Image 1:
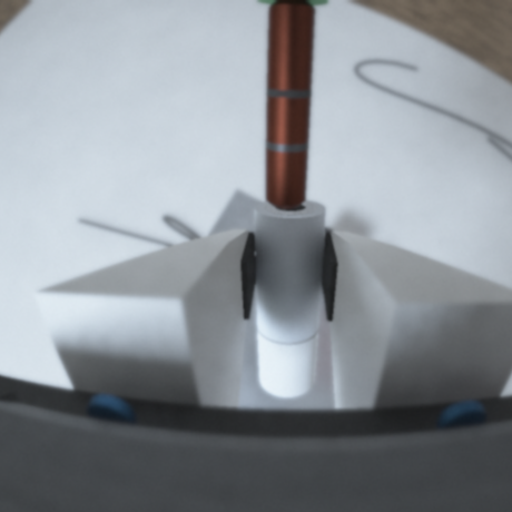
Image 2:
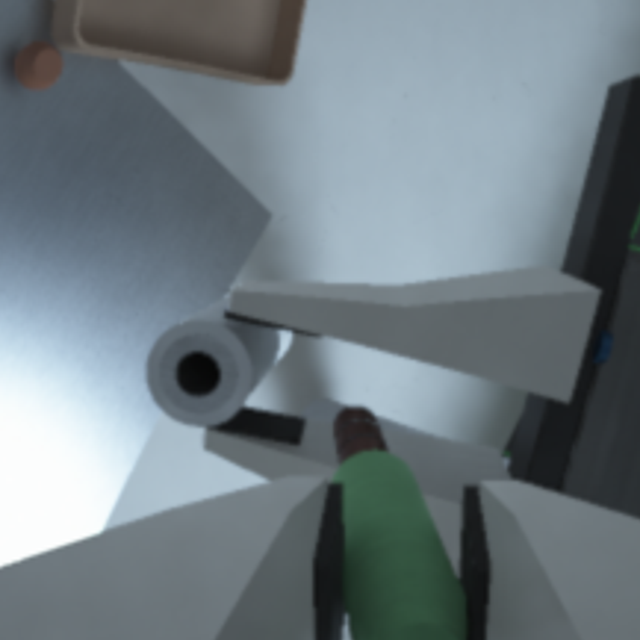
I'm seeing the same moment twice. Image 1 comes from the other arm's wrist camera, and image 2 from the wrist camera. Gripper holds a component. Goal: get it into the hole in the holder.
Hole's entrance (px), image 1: (290, 207)
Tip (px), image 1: (285, 203)
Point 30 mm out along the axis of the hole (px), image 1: (293, 70)
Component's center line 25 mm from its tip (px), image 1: (290, 35)
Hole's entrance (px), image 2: (198, 374)
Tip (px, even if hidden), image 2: (355, 425)
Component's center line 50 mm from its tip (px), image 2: (392, 562)
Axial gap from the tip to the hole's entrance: 7.6 mm
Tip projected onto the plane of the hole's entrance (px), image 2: (358, 413)
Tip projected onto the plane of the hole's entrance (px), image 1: (284, 249)

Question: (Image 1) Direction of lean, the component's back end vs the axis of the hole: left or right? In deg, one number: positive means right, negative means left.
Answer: 1

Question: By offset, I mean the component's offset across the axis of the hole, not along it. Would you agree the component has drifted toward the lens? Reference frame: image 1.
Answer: Yes

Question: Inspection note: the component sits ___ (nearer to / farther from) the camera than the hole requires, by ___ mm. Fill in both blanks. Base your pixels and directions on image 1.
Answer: Nearer to, 24.2 mm

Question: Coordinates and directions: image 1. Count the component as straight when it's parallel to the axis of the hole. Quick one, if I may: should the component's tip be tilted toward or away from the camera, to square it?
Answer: Toward

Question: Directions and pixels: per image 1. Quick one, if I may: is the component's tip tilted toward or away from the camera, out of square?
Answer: Away

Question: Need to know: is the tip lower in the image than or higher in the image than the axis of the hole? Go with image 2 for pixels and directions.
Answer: Lower

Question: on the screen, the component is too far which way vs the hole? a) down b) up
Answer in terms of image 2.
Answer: a
